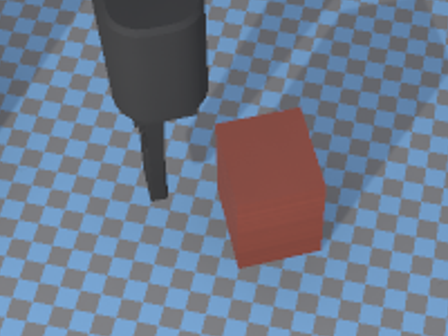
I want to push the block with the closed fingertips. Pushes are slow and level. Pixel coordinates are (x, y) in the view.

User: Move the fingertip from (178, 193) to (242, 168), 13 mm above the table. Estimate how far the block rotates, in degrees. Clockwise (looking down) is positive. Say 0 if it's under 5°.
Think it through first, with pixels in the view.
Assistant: In the view, it goes mostly right.
The center of mass is at (269, 188). Projected to the push's height, it's at (268, 202).
The push's line passes above the center of mass.
Pushing right, above the center of mass, turns it clockwise.
Answer: 21
